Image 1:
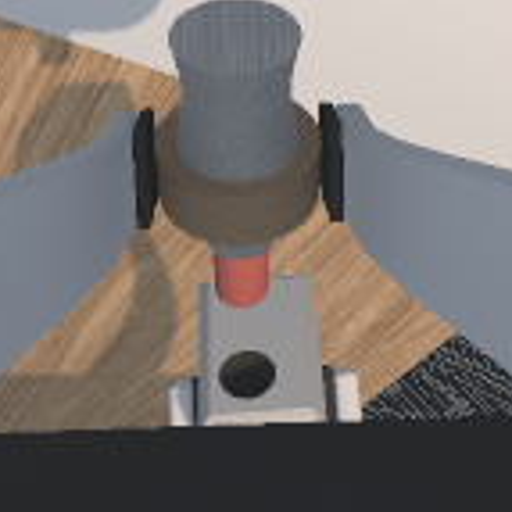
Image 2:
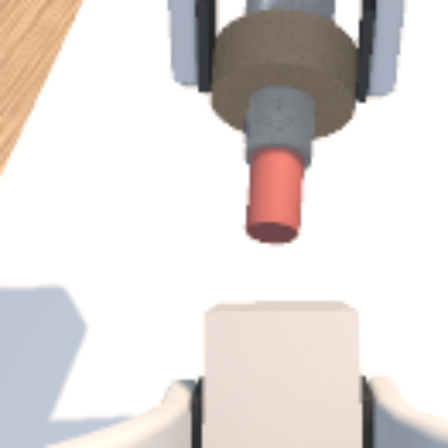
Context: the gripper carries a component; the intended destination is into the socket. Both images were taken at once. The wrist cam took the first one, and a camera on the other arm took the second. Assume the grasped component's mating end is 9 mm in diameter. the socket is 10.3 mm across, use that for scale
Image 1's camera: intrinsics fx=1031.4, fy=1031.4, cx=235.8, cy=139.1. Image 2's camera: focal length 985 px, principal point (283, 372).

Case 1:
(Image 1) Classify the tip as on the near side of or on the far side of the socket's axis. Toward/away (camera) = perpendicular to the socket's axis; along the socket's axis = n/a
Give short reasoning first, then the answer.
Image 1: tip at (241, 288), socket at (247, 374)
Image 2: tip at (272, 233), socket at (267, 318)
Let g be the gap along the axis, d the offset away from image 1's camera, and s the offset to the right in image 1
s ≈ 1.4 mm
In image 1 it looks 14.2 mm out along the axis: 0.58 g + 0.81 d - 0.01 s = 14.2
In image 2 it looks 14.0 mm out along the axis: 0.95 g - 0.32 d - 0.03 s = 14.0
Solving: g = 16.7 mm, d = 5.6 mm
Answer: far side
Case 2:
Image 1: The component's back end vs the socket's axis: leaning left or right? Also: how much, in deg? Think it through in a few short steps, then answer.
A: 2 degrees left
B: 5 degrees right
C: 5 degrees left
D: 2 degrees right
Tip at (241, 288)
50 mm back along its center line: (235, 51)
If it were straight, that would be at (205, 56)
The difference has a component of 30.3 px right
At about 7.22 px/mm, that's 30.3 / 7.22 = 4.2 mm
Its back end leans asin(4.2 / 50) = 5° that way, so its tip points left
Answer: B
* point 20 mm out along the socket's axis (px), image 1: (235, 303)
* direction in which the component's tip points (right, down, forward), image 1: [0.02, 0.75, 0.66]
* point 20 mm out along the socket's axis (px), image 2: (266, 200)
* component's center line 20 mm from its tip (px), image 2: (280, 125)
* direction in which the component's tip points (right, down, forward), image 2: [-0.07, 0.96, -0.28]
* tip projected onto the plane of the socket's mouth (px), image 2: (273, 330)
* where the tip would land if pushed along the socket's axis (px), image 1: (250, 347)
